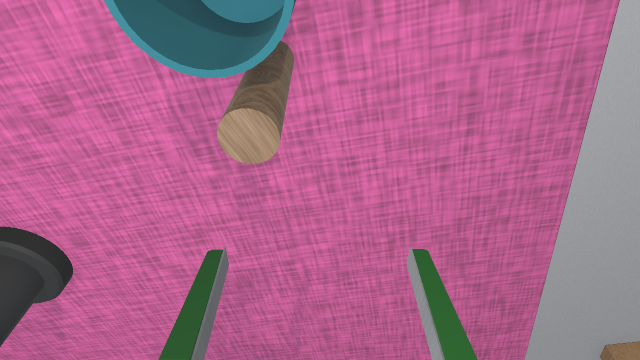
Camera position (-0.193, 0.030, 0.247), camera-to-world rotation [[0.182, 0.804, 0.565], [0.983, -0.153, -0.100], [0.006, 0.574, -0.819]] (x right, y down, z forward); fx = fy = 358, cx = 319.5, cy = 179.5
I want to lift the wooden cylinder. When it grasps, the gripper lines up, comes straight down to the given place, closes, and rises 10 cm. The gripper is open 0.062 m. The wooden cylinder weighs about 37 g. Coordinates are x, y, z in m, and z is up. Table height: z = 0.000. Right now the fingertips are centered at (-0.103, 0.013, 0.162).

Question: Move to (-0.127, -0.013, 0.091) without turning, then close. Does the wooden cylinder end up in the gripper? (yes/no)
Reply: yes

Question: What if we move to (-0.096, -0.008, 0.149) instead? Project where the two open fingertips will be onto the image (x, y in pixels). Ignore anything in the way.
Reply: (188, 252) and (348, 251)

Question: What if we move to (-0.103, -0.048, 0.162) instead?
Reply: (65, 278) and (238, 277)

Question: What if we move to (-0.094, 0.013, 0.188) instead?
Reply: (218, 343) and (428, 342)

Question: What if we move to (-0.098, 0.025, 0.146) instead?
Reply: (271, 230) and (432, 229)
